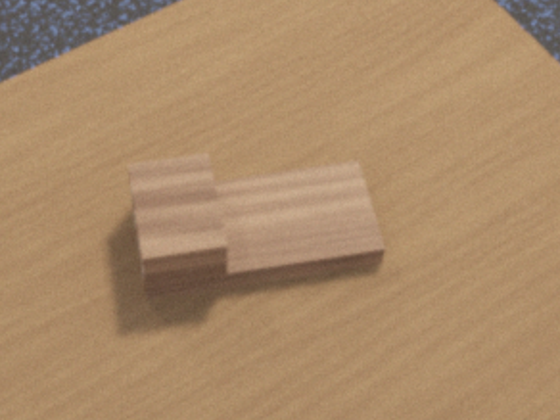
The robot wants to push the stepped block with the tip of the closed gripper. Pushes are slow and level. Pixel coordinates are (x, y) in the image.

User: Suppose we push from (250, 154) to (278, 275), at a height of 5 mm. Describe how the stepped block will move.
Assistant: It slides, and turns clockwise by about 55° (seen from above).
